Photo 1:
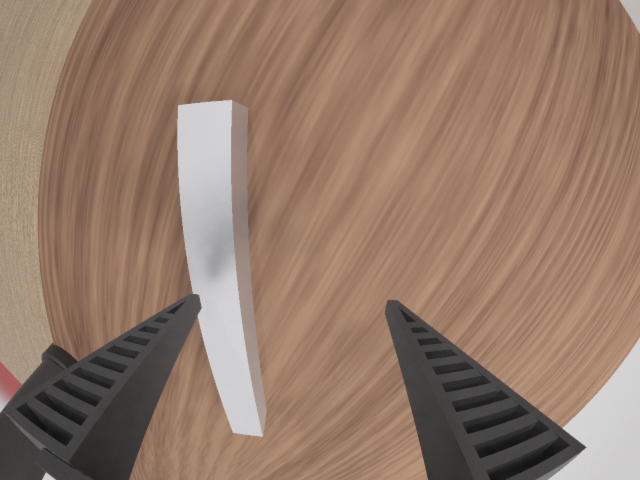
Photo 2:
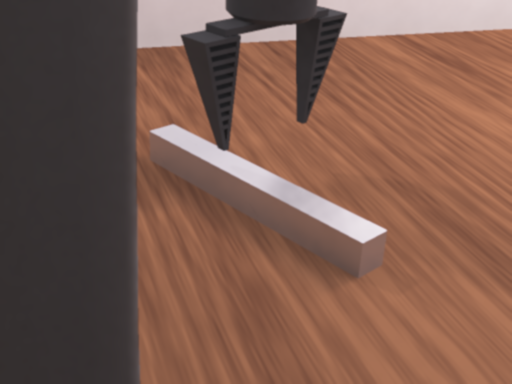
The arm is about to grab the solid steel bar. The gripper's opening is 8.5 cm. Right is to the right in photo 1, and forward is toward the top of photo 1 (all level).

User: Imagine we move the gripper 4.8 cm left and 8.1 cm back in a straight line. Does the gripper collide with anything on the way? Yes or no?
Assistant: No
